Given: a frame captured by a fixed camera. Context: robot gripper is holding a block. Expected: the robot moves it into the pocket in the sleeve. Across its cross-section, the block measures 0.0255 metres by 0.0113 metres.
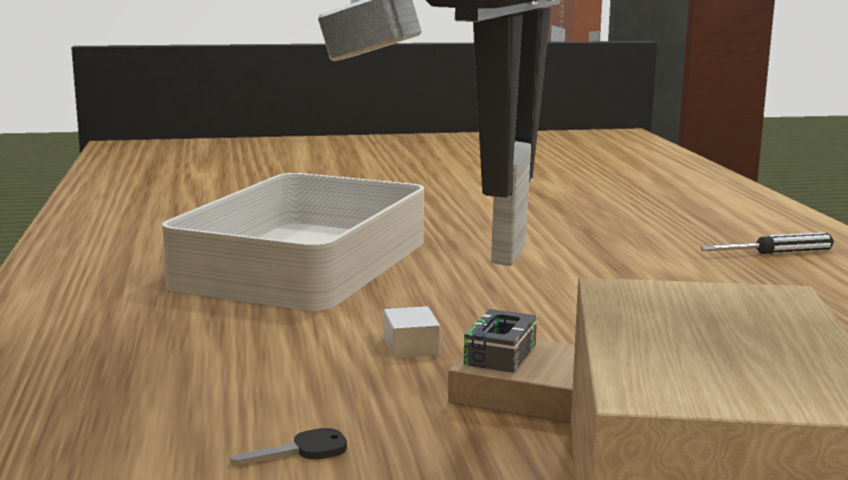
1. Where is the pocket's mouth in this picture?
(501, 324)
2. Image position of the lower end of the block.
(508, 252)
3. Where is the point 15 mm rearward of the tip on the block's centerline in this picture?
(509, 226)
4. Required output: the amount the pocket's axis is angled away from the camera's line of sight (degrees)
70°
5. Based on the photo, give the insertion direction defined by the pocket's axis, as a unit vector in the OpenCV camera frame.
[-0.01, 0.96, 0.28]
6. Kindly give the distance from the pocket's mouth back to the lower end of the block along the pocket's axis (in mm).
39.6 mm
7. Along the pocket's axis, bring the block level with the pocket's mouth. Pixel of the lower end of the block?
(506, 327)
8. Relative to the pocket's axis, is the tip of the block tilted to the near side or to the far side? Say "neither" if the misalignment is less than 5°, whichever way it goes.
far side
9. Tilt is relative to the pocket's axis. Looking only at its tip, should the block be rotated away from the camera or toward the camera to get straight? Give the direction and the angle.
Toward the camera, 13°
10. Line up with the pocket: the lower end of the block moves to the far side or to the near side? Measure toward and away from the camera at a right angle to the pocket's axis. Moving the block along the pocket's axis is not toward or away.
far side
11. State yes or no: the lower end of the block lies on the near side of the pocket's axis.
yes
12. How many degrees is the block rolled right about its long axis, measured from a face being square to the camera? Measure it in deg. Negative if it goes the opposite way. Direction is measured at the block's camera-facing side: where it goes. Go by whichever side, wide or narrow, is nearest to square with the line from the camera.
-16
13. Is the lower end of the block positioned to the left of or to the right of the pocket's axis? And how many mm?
right, 2.4 mm
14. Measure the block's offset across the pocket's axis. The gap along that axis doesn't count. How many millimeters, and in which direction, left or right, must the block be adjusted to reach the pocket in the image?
2.4 mm, left
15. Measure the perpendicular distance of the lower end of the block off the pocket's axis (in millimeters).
5.2 mm
